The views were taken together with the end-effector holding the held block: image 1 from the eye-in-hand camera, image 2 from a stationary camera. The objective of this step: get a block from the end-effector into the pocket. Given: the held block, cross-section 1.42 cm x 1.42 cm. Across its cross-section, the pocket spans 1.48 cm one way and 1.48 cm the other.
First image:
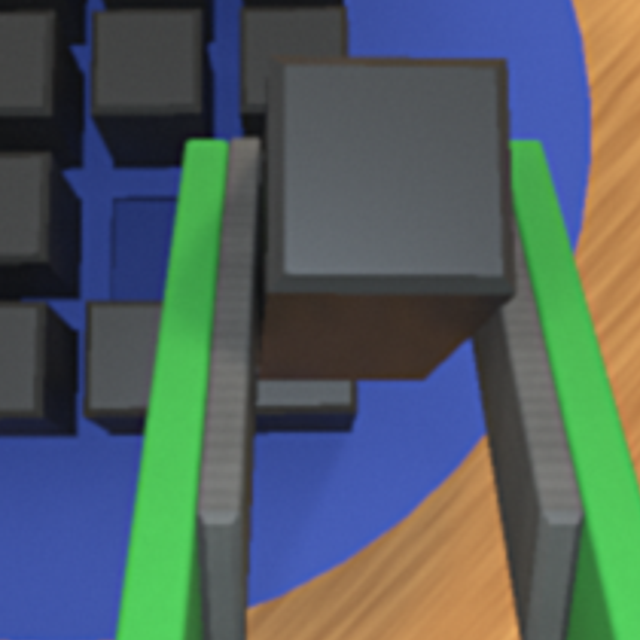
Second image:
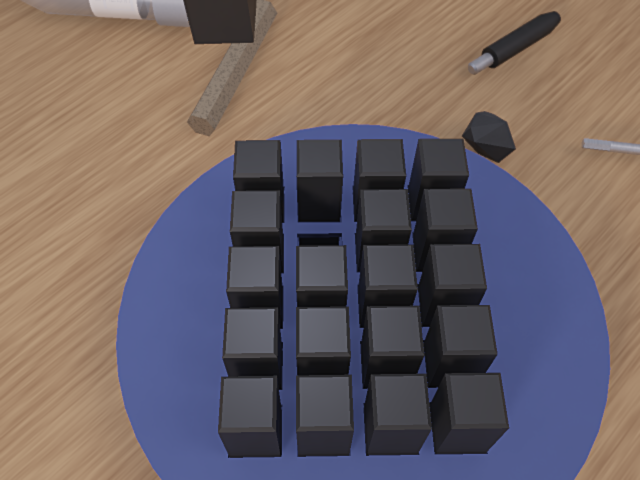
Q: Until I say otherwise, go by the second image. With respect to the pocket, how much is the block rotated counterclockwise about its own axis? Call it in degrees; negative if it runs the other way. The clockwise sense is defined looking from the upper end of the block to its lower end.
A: -1
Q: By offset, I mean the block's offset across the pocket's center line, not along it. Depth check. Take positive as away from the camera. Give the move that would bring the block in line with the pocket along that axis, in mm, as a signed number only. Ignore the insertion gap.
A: -22.6
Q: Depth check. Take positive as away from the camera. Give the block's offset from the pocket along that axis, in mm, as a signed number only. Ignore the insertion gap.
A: +22.6
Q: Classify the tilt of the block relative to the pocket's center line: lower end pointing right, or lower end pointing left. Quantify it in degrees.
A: 2 degrees right
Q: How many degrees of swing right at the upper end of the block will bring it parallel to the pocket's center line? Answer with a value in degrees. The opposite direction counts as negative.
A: 2
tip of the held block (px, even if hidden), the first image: [339, 300]
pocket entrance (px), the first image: [163, 247]
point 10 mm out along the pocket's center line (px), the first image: [156, 232]
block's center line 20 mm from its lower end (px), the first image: [358, 254]
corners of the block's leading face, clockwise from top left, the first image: [269, 231], [408, 232], [411, 371], [269, 370]
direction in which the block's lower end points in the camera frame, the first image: [-0.04, 0.25, 0.97]
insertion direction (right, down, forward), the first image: [0.00, 0.25, 0.97]
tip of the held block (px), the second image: [226, 25]
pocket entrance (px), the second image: [319, 252]
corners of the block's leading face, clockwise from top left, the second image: [203, 8], [253, 7], [250, 42], [199, 44]
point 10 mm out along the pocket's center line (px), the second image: [320, 237]
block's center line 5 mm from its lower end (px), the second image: [223, 9]
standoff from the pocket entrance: 75.8 mm
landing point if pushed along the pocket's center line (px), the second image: [251, 199]
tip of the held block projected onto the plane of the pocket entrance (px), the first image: [326, 392]
